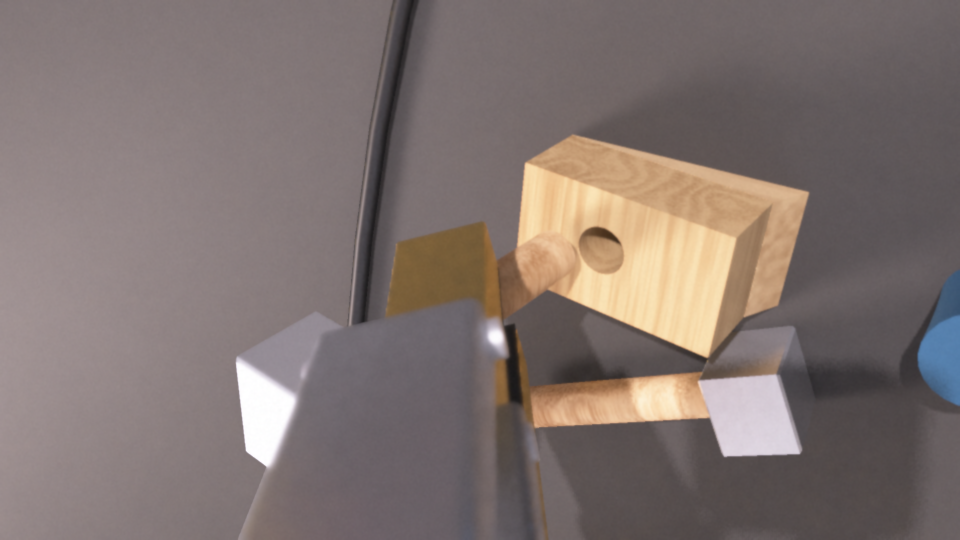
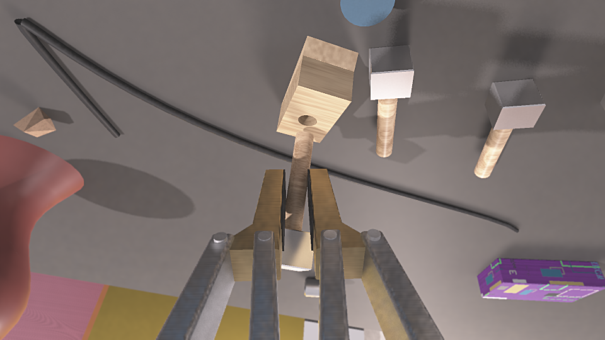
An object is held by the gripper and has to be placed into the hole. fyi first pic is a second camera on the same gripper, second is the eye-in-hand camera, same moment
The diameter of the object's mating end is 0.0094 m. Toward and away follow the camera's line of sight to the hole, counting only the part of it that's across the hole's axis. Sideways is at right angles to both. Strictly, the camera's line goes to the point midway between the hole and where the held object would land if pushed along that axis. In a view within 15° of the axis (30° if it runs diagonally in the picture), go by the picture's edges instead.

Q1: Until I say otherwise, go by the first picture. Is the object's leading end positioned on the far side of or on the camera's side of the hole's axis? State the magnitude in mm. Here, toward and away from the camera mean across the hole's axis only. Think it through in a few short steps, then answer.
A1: The first picture: leading end at x=554, y=253, hole at x=601, y=250
The second picture: leading end at x=304, y=135, hole at x=307, y=120
Let g be the gap along the axis, d the offset away from the first picture's camera, and s the offset downward in the first picture
s ≈ -4.9 mm
In the first picture it looks 7.1 mm out along the axis: 0.62 g + 0.78 d + 0.02 s = 7.1
In the second picture it looks 7.8 mm out along the axis: 0.84 g + 0.42 d - 0.35 s = 7.8
Solving: g = 4.4 mm, d = 5.8 mm
Final answer: Far side, 5.8 mm
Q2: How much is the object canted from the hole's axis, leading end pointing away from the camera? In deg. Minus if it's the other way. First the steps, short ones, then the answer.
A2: If it were straight, the object would be seen about 41° from end-on
It's seen about 44° from end-on
Its back end leans 44 - 41 = 3° away from the camera, so its leading end points towards the camera
Final answer: -3
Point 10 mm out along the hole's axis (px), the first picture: x=573, y=272
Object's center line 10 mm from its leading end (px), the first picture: x=522, y=274
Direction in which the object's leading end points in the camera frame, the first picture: [0.63, -0.40, 0.67]
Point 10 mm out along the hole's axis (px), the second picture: x=305, y=137
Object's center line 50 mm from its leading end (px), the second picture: x=291, y=230
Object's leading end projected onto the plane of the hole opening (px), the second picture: x=306, y=128
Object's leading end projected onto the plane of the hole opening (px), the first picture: x=566, y=244
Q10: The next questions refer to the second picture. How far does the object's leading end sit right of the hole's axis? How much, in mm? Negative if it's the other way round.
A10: -0.2
